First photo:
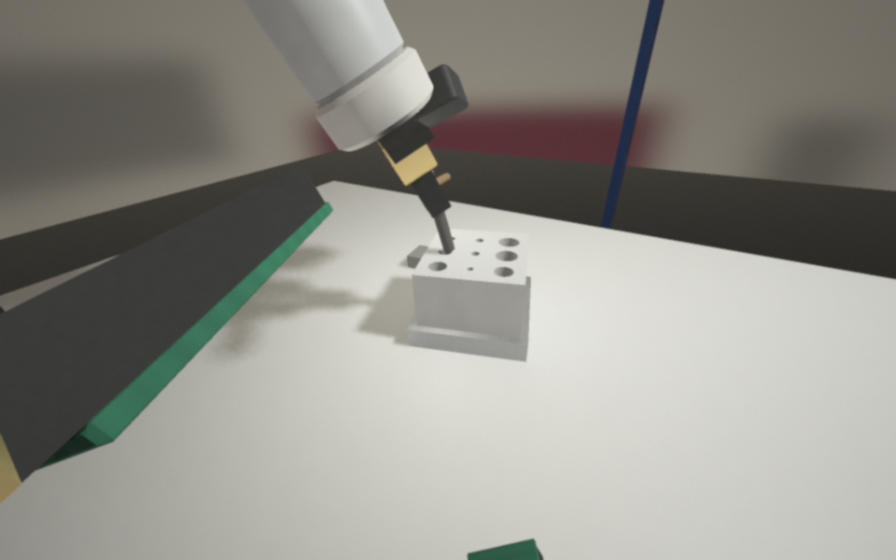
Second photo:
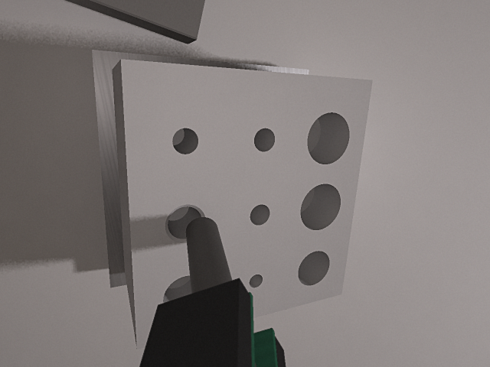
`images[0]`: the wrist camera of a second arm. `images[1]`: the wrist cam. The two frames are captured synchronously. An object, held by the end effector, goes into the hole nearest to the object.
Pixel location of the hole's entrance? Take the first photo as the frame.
(445, 251)

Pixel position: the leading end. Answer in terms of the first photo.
(449, 249)

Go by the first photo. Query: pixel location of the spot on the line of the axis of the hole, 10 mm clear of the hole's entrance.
(444, 239)

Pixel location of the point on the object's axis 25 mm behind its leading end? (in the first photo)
(440, 220)

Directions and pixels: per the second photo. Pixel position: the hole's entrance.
(186, 224)

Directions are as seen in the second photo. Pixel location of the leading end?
(202, 231)

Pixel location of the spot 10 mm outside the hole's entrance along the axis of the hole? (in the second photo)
(195, 238)

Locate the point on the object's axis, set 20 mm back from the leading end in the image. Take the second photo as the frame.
(210, 277)

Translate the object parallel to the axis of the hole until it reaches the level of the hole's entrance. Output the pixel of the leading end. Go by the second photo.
(199, 227)

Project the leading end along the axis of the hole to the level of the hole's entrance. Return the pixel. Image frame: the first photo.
(449, 252)

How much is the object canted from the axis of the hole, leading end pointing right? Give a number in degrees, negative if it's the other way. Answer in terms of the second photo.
11.6

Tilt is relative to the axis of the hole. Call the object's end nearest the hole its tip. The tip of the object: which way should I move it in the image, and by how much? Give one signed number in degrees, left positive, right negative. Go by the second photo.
11.6°

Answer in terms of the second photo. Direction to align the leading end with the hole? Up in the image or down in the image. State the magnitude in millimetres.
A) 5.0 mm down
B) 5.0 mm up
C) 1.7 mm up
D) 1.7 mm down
C

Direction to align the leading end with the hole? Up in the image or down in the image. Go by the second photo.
up

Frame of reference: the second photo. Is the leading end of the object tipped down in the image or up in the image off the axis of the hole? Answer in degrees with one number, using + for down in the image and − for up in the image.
-5.9

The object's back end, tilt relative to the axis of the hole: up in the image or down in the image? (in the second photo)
down

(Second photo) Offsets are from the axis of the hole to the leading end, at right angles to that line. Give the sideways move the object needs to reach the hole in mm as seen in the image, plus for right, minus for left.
-3.7 mm

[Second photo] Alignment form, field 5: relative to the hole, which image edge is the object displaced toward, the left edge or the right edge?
Right edge

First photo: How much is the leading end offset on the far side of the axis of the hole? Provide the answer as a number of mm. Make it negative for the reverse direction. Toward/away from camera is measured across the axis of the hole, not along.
-2.4

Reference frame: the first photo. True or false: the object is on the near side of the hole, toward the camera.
True

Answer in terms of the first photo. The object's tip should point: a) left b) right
a
